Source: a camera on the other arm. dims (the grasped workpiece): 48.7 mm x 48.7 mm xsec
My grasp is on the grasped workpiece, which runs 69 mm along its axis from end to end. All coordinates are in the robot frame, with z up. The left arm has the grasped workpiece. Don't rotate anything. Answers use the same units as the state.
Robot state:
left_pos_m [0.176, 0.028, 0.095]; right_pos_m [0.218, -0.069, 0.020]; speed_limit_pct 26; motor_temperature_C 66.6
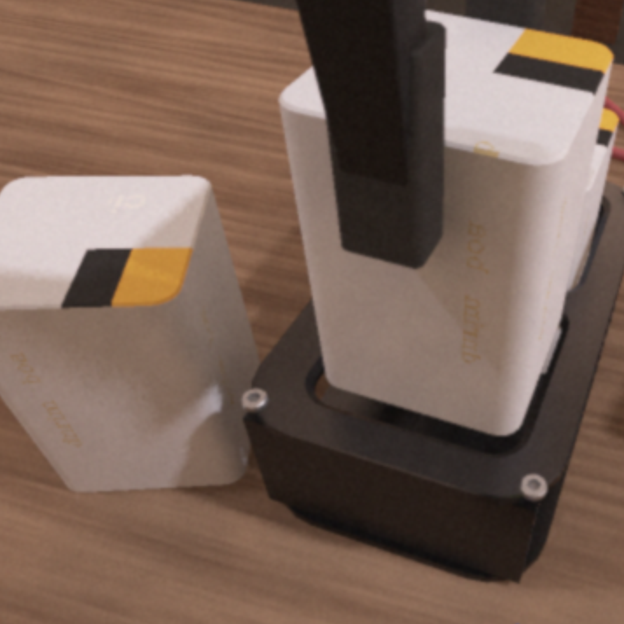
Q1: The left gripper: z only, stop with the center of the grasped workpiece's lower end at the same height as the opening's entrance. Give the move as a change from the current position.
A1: [0.000, 0.000, -0.002]
